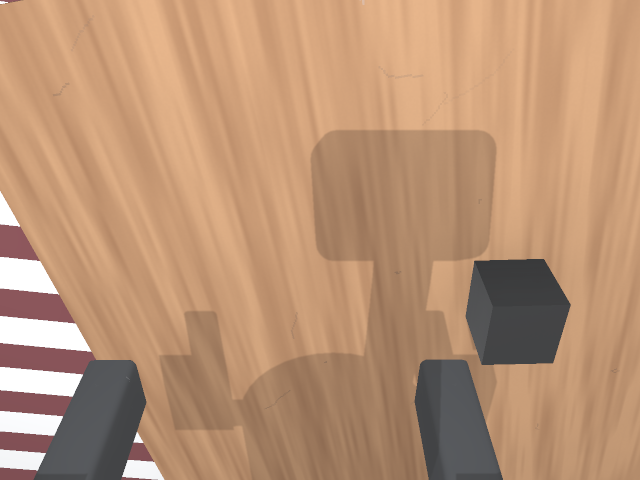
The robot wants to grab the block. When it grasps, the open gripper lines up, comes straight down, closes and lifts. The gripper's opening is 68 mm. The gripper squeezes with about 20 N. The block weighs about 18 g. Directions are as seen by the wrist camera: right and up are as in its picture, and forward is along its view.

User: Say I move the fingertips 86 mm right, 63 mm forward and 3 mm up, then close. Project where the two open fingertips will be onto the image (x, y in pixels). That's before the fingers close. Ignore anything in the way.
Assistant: (434, 326) and (620, 325)

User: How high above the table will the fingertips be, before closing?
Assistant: 21 mm

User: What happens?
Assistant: It's held firmly, and lifts cleanly.
